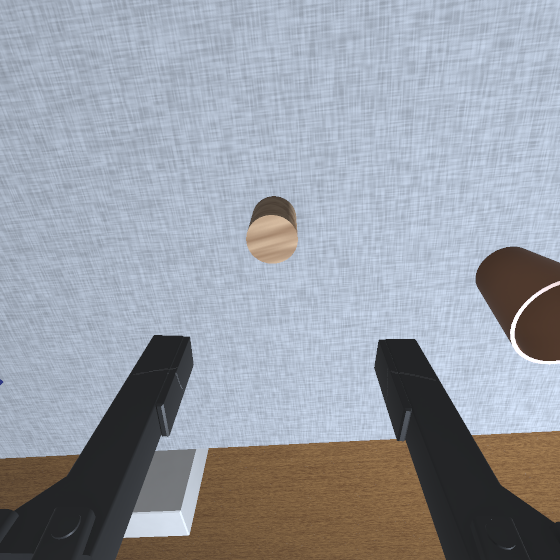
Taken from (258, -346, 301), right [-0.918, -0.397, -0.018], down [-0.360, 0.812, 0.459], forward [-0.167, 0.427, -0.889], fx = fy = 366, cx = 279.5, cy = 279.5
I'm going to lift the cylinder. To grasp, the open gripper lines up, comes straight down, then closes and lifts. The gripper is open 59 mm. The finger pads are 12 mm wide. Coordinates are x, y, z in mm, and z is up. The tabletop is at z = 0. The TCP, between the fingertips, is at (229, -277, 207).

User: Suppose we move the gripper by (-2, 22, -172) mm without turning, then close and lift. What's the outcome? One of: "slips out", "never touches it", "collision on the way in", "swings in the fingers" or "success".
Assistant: success

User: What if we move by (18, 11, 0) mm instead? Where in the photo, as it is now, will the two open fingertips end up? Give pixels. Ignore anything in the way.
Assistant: (131, 356) and (311, 359)

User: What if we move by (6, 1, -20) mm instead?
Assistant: (187, 313) and (347, 315)

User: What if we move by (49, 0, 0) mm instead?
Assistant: (35, 296) and (231, 299)

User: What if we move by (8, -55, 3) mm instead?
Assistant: (221, 186) and (461, 188)

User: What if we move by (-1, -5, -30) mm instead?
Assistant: (217, 293) and (369, 295)

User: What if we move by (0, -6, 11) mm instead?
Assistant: (189, 360) and (395, 363)

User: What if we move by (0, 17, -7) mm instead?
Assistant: (183, 372) and (347, 375)

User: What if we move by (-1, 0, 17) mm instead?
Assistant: (181, 389) and (391, 393)
